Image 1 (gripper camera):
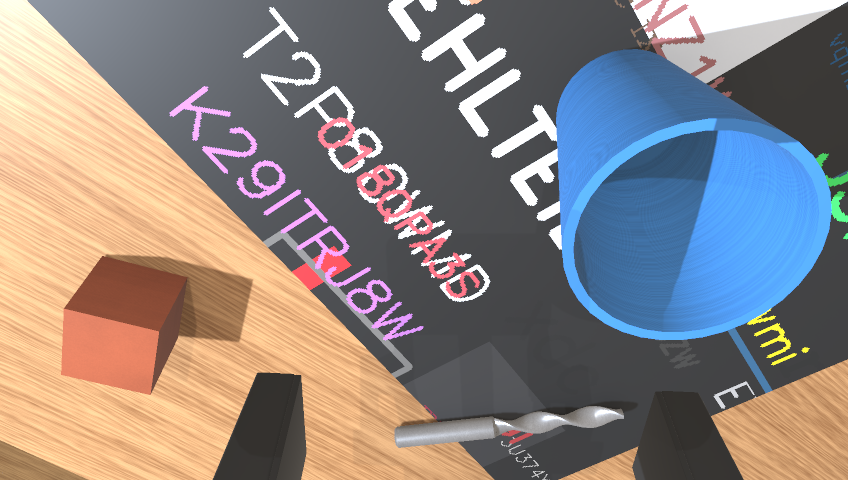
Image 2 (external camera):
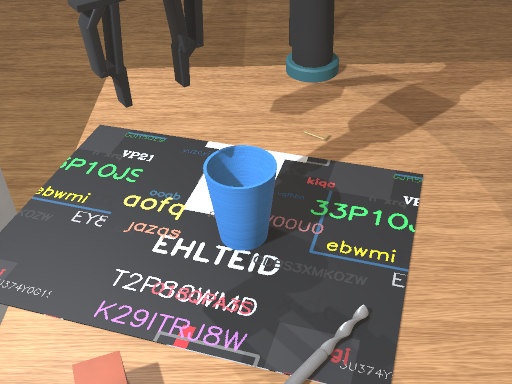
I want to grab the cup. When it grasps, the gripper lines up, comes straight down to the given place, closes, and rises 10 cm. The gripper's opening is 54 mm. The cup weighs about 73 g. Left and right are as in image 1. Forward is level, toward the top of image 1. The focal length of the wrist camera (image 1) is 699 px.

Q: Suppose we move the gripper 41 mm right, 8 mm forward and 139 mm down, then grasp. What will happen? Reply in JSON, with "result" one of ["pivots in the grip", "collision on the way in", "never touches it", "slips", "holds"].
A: {"result": "collision on the way in"}

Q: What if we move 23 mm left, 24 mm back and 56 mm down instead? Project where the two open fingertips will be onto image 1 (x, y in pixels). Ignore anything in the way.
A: [257, 310] and [477, 320]

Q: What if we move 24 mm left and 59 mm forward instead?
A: [44, 49] and [515, 72]
